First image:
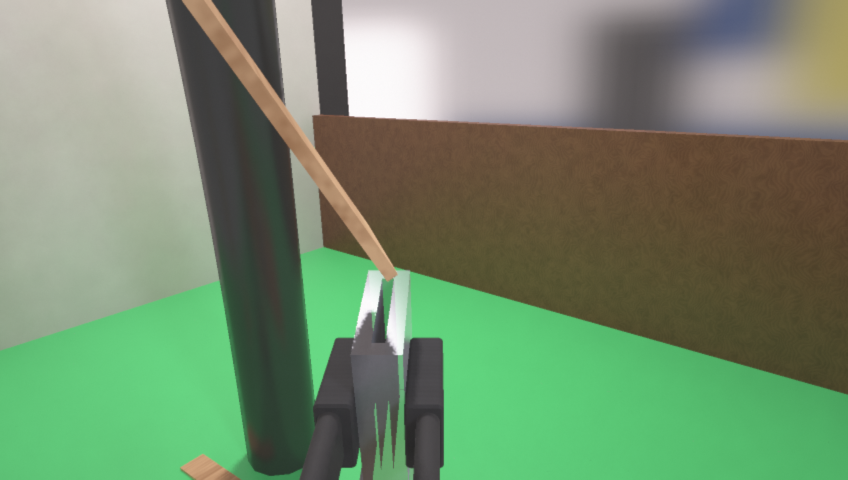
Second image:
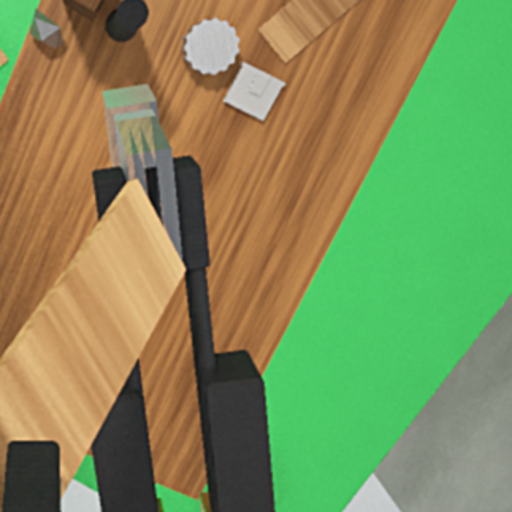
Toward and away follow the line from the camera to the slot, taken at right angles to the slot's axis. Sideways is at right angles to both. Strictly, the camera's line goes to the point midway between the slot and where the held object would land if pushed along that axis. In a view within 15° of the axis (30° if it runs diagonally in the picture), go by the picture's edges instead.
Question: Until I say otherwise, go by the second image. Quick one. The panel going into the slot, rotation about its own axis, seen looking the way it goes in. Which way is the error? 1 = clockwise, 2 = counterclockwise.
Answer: 2
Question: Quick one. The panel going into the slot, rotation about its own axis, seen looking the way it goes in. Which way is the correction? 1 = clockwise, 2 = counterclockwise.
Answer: 1
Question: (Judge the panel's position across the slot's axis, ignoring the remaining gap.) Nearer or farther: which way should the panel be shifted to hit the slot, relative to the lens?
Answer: Farther
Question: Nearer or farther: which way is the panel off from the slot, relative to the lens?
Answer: Nearer
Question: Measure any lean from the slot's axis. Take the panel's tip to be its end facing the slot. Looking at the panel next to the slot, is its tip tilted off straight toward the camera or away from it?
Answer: Its tip is tilted off toward the camera.
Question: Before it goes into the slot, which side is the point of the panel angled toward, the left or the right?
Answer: It's angled toward the right.
